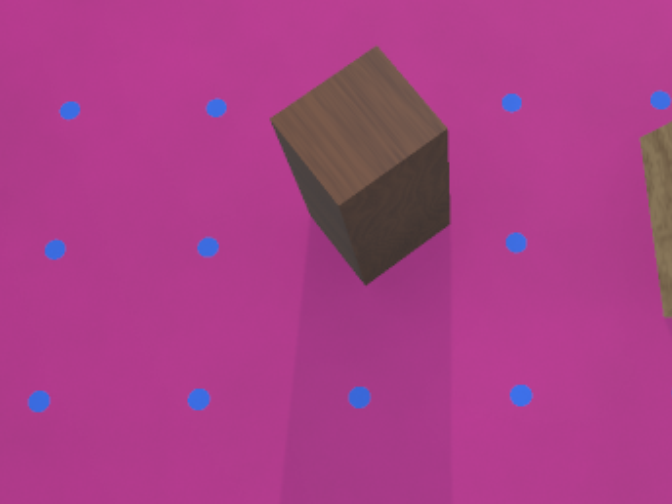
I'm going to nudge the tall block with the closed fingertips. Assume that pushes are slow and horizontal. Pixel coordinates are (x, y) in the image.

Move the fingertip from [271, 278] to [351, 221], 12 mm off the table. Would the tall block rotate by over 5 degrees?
No
